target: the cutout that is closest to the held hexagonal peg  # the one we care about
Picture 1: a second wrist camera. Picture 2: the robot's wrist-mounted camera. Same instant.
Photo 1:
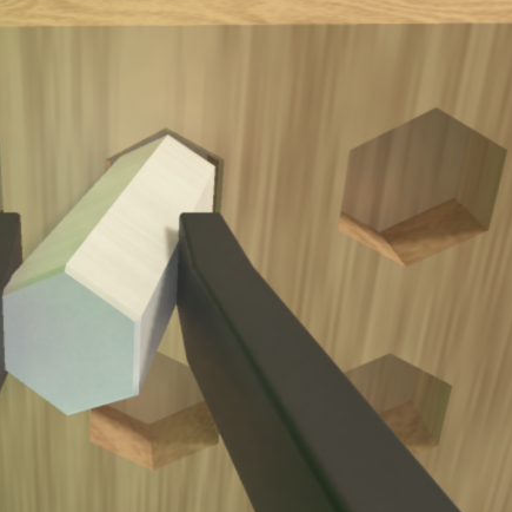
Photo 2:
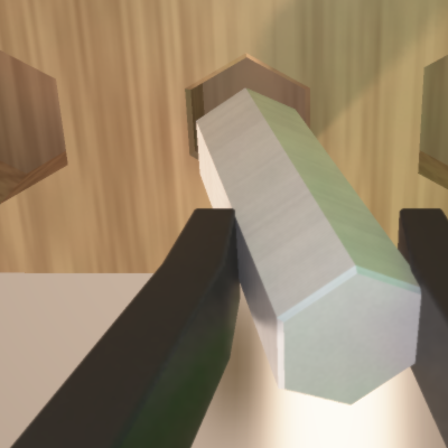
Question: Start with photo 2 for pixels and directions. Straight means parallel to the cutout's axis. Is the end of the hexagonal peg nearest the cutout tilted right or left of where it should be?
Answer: left
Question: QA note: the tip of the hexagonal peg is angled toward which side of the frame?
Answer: Left
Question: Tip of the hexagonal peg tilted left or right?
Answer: Left
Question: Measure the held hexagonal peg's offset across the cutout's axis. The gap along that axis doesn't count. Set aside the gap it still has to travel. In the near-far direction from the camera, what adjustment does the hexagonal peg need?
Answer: Move it nearer the camera.
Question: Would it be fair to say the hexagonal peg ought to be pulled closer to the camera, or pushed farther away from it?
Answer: pulled
